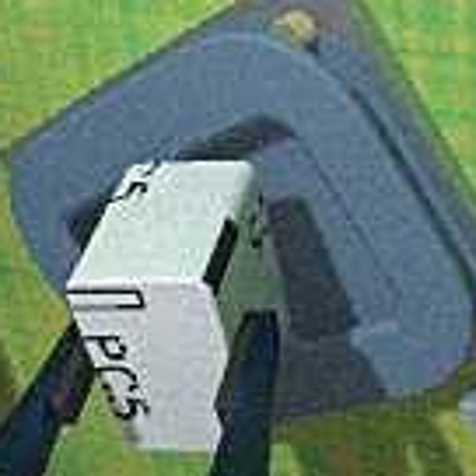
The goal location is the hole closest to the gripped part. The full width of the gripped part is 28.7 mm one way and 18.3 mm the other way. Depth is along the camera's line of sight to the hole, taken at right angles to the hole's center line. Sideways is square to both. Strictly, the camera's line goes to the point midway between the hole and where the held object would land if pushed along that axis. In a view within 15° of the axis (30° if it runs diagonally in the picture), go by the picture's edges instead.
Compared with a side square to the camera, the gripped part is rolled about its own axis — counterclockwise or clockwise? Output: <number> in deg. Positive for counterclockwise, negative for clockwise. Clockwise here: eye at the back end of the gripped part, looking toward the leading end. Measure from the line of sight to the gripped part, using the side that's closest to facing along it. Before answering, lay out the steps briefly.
Across its leading end, its midline runs from (148, 250) to (275, 248)
Square to the camera, that would run from (148, 223) to (272, 274)
So it's rolled about 29° counterclockwise
Answer: 29
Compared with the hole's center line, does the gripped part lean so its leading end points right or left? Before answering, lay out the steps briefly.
Leading end at (210, 249)
20 mm back along its center line: (170, 352)
If it were straight, that would be at (126, 339)
The difference has a component of 42.1 px right
At about 8.14 px/mm, that's 42.1 / 8.14 = 5.2 mm
Its back end leans asin(5.2 / 20) = 15° that way, so its leading end points left
Answer: Left
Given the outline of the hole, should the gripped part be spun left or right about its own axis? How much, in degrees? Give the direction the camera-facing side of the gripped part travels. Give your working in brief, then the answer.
Across its leading end, its midline runs from (148, 250) to (275, 248)
Matched to the hole, that would run from (163, 274) to (261, 222)
So it's rolled about 29° right
Answer: Left, 29°
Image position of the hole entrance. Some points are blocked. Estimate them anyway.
(285, 241)
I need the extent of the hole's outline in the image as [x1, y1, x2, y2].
[169, 115, 407, 349]
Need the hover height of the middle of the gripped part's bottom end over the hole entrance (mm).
6.3 mm
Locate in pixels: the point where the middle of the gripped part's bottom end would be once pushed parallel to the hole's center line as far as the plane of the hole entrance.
(234, 224)
